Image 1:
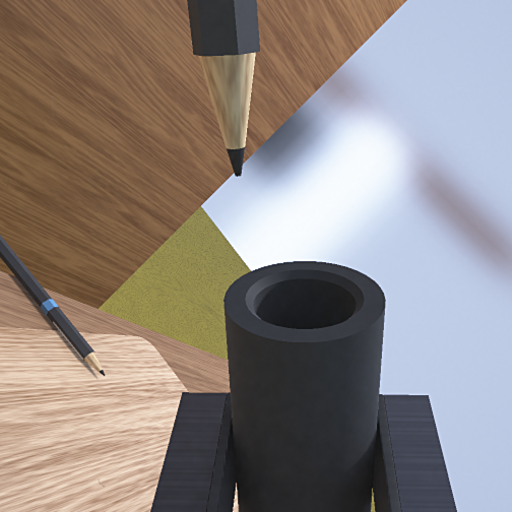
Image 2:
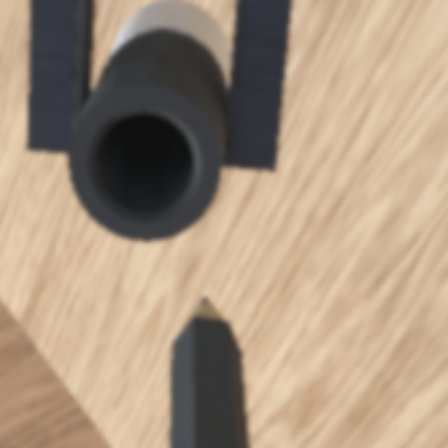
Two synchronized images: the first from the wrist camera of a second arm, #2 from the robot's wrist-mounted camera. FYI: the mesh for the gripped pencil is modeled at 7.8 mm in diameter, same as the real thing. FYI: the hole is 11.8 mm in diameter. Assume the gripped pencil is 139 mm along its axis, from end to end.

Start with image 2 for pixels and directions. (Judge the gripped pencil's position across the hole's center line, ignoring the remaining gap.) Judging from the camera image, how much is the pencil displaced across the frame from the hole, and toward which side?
10 mm toward the right

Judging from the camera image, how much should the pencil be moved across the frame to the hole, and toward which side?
10 mm toward the left

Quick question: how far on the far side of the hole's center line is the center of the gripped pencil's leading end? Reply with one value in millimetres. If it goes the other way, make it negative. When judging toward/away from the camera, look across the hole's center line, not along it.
11

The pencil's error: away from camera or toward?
Away from the camera.

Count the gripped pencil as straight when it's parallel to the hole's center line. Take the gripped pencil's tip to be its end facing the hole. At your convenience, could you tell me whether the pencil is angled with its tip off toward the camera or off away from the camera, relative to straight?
Toward

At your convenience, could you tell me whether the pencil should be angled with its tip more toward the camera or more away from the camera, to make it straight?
Away

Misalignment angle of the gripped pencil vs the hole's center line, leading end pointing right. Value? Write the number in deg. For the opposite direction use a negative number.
-3
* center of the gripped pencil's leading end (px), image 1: [238, 175]
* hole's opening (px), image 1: [304, 296]
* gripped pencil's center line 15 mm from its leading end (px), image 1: [226, 49]
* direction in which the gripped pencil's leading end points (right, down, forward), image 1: [0.05, 0.91, 0.40]
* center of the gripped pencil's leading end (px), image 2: [205, 299]
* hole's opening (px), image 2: [144, 165]
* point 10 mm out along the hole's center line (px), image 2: [139, 186]
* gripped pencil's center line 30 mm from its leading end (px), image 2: [208, 405]
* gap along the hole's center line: 10 mm
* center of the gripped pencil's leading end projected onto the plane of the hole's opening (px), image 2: [207, 273]
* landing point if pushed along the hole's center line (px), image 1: [242, 250]

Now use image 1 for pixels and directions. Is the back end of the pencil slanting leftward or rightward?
It slants leftward.

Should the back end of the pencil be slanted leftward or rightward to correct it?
It should be slanted rightward.

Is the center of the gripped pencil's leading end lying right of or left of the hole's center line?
left

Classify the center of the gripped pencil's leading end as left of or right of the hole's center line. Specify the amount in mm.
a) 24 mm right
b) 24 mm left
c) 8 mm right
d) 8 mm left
d
